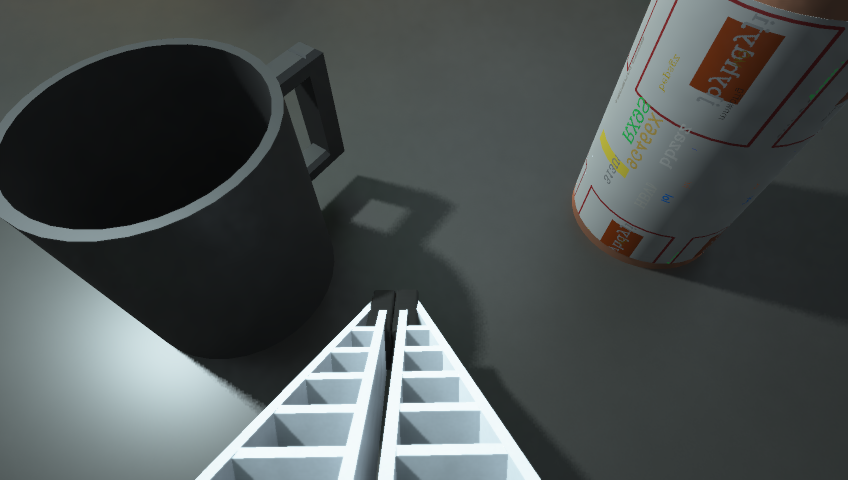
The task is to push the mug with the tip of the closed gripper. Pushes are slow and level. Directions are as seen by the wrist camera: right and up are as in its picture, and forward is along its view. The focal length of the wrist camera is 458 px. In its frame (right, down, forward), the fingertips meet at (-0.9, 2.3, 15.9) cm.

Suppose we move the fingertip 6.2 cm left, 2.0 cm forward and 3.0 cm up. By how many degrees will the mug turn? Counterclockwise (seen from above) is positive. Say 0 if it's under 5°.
0

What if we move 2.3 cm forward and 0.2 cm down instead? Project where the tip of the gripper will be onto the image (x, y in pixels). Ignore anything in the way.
(400, 303)
